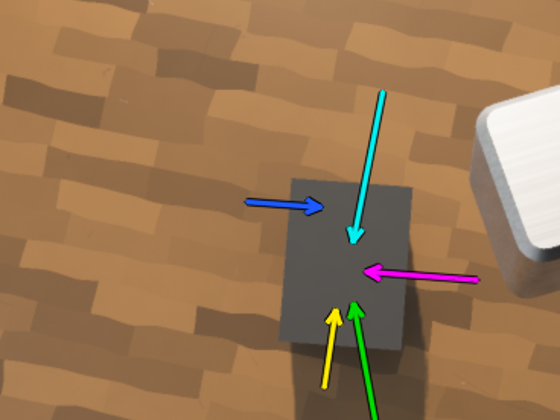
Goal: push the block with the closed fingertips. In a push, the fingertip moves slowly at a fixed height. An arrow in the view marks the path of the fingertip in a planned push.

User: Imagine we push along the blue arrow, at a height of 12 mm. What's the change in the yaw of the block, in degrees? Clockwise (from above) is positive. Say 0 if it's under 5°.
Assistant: 26

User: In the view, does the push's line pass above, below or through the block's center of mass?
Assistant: Above it

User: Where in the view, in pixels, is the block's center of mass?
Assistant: (347, 268)

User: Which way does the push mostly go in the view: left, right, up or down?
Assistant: right

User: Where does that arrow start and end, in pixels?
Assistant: From (247, 201) to (319, 207)
